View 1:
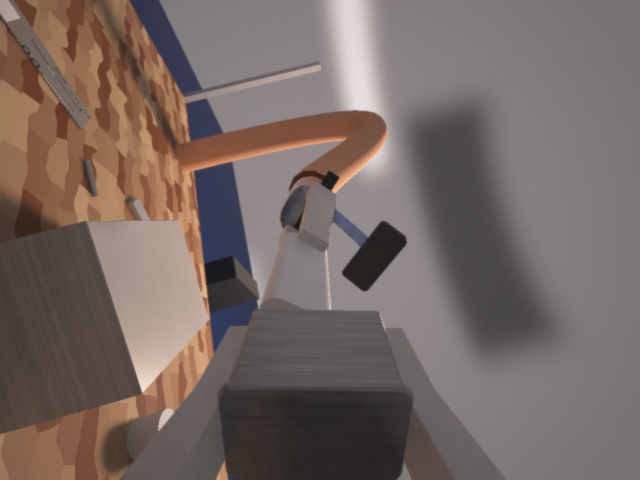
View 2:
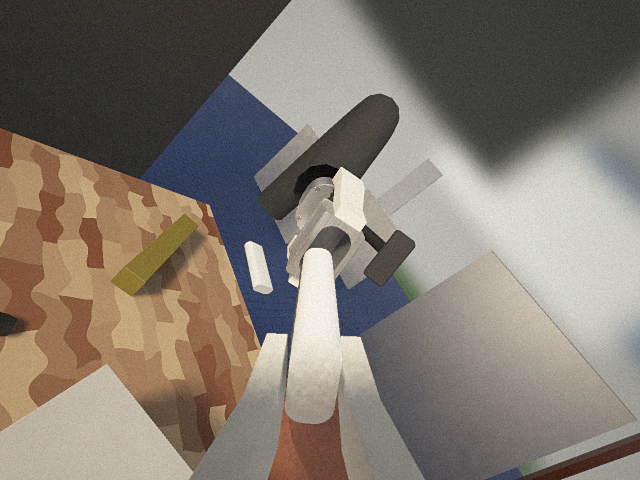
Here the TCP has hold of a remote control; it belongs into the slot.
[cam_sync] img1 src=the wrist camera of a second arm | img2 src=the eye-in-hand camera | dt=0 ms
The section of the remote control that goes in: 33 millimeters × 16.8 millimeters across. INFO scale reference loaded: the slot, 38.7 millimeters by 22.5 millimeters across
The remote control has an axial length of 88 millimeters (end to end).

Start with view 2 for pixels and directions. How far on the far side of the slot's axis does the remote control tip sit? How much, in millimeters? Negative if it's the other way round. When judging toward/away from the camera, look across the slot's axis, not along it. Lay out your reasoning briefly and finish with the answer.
View 2: tip at (315, 274), slot at (324, 254)
View 1: tip at (294, 323), slot at (315, 344)
Let g be the gap along the axis, d the offset away from view 2's camera, and s the offset to the right in view 2
s ≈ -5.5 mm
In view 2 it looks 11.5 mm out along the axis: 0.35 g + 0.94 d + 0.04 s = 11.5
In view 1 it looks 8.2 mm out along the axis: 0.61 g + 0.45 d + 0.65 s = 8.2
Solving: g = 13.9 mm, d = 7.3 mm
So: +7.3
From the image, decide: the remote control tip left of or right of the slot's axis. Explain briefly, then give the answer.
Tip at (315, 274), slot at (324, 254)
Gap along the axis ≈ 14.0 mm
Pushed straight in, it lands at (316, 265)
Its miss has a component of 8.7 px left
Scale that way ≈ 1.57 px/mm
Offset = 8.7 / 1.57 = 5.5 mm
So: left
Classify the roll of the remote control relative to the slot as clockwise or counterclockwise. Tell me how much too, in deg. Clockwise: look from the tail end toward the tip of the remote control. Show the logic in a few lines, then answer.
Across its tip, its midline runs from (301, 272) to (329, 275)
Matched to the slot, that would run from (304, 266) to (327, 281)
So it's rolled about 27° counterclockwise
So: counterclockwise, 27°
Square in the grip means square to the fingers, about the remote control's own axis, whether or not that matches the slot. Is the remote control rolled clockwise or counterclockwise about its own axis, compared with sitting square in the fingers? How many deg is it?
clockwise, 4°
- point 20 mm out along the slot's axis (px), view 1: (316, 315)
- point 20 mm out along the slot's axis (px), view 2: (325, 266)
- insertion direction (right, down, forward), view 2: [0.00, -0.31, 0.95]
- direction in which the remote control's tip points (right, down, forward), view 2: [0.00, -0.31, 0.95]
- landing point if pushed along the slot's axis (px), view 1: (292, 345)
